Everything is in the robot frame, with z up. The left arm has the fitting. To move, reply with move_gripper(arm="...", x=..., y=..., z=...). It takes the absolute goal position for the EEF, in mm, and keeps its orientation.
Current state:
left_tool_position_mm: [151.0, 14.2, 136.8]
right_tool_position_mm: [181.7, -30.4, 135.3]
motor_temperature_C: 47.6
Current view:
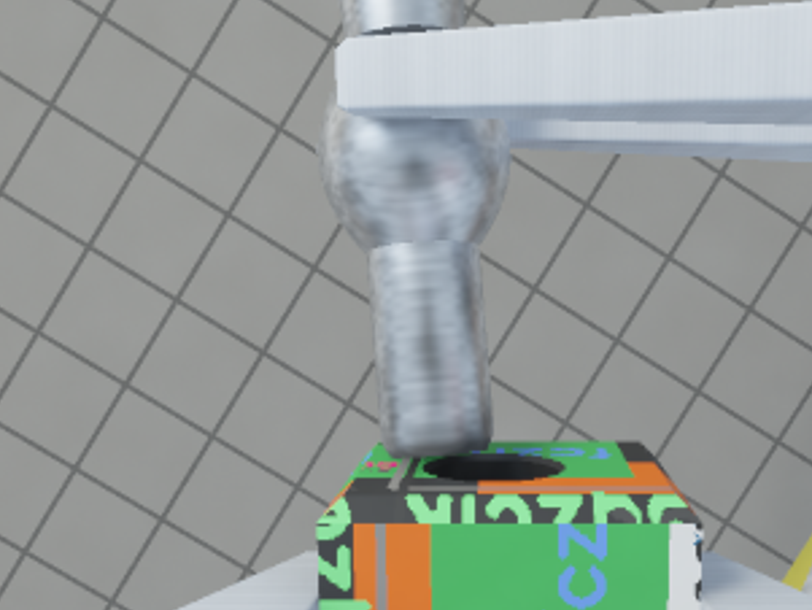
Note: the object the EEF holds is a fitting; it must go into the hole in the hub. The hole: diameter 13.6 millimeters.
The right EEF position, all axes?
[181.7, -30.4, 135.3]
